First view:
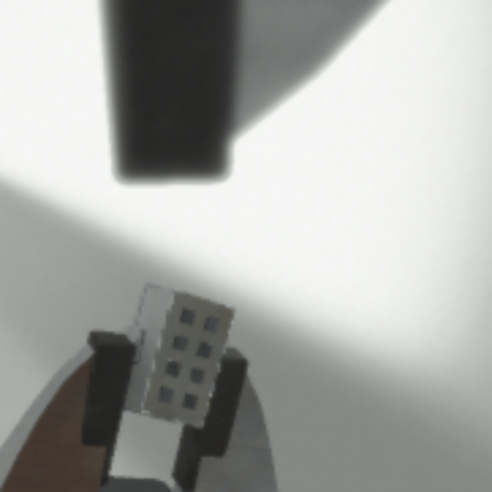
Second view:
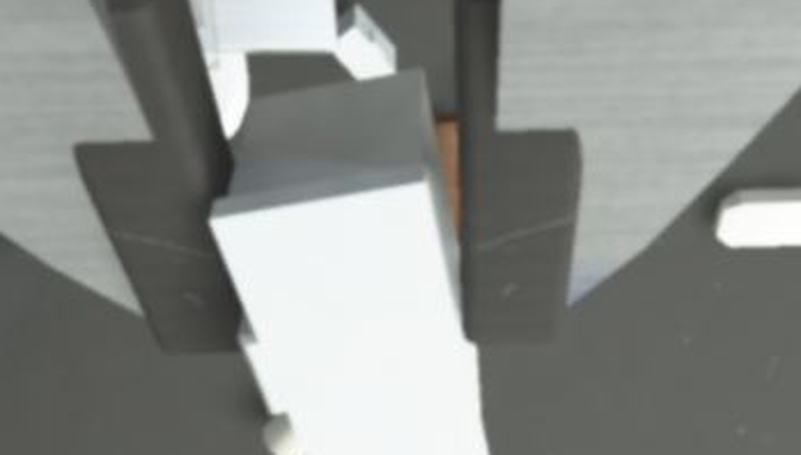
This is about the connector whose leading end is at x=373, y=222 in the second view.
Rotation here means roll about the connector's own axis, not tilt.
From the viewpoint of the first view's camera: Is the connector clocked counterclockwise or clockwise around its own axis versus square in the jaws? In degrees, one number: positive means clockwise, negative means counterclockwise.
9
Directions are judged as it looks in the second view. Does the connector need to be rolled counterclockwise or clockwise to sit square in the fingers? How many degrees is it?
clockwise, 9°
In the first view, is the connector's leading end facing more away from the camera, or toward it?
toward
